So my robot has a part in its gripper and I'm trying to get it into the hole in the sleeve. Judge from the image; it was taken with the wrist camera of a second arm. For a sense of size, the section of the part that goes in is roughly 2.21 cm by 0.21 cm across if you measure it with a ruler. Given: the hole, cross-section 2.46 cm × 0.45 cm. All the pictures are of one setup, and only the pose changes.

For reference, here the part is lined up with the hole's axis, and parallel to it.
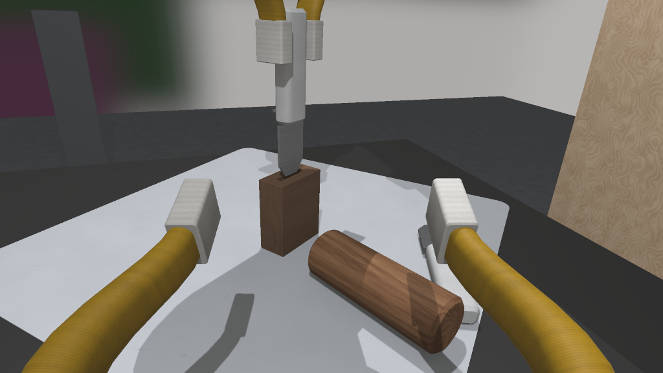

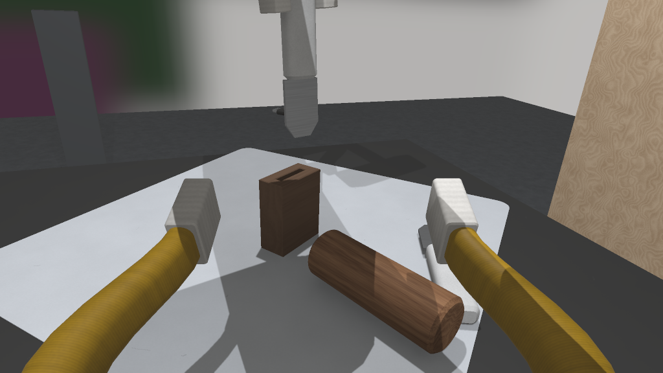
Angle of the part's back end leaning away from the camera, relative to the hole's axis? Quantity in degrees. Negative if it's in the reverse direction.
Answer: 3
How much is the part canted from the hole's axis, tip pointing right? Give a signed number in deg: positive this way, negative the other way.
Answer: 3

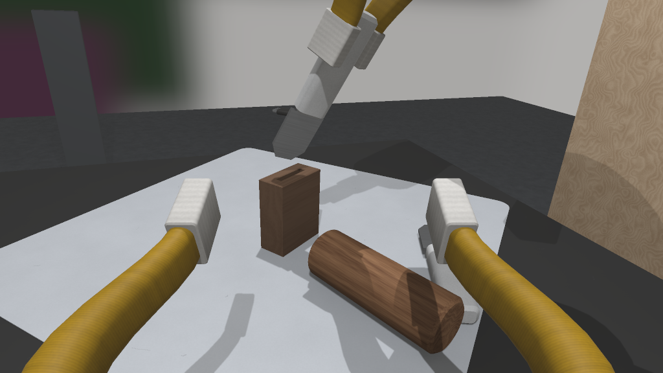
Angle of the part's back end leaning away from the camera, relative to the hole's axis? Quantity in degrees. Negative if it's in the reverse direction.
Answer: -12
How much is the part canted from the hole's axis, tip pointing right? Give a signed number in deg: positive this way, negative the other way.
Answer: -25
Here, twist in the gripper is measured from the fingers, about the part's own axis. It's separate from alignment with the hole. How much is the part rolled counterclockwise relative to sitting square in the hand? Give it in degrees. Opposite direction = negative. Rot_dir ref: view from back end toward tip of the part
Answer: -30

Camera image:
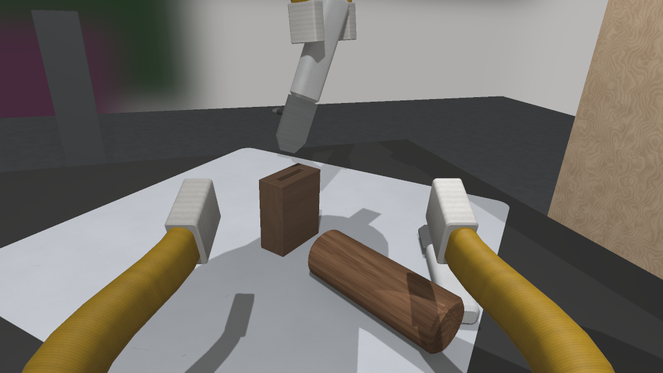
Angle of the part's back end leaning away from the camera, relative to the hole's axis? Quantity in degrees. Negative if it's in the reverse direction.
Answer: 13
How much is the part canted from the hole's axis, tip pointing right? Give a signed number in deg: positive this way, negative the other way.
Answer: -18
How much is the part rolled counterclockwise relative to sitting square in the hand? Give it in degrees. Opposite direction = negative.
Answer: -19

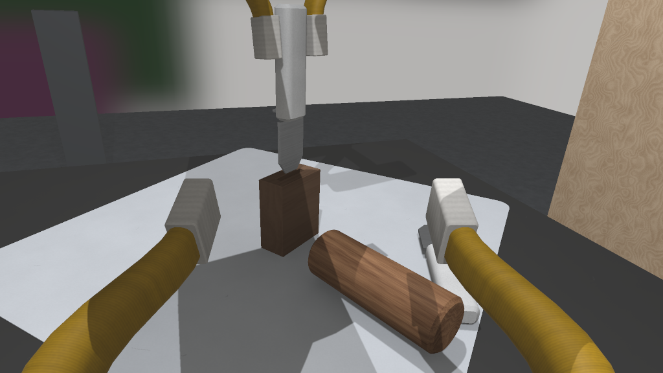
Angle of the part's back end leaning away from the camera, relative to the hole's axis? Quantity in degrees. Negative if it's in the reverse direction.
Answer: 0
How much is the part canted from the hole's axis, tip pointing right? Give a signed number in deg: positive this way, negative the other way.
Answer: 0
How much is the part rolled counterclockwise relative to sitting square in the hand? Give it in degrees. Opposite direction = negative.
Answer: 24

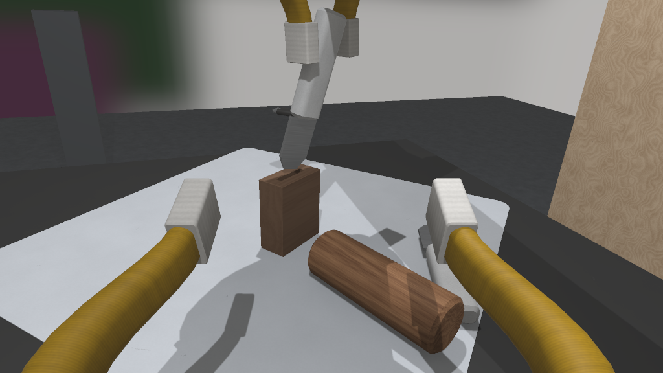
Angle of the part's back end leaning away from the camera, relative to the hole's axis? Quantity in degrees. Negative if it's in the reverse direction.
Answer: 5
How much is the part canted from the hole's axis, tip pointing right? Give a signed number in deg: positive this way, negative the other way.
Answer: -15
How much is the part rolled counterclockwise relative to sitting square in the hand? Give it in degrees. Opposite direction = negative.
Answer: -1

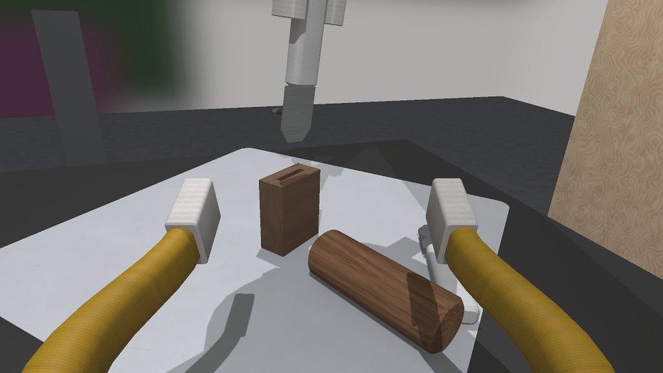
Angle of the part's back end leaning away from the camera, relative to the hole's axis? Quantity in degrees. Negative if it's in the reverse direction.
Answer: 2
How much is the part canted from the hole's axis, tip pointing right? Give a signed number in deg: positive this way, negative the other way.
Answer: -6
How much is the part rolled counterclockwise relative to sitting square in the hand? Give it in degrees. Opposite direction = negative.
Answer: 1

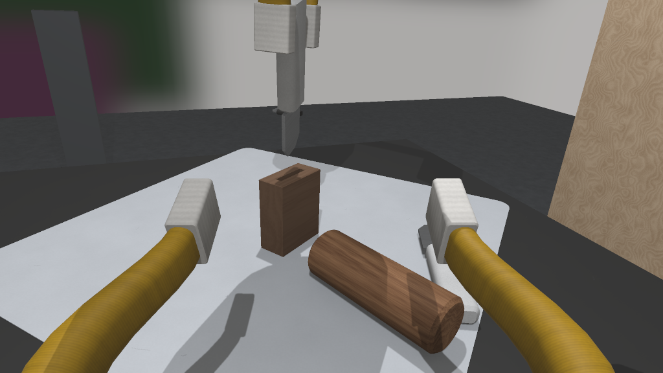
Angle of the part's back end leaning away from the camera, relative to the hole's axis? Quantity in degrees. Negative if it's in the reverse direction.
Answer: -19
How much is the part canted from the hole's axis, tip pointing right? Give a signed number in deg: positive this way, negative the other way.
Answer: 0
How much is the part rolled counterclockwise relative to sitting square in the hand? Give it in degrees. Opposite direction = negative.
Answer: 1
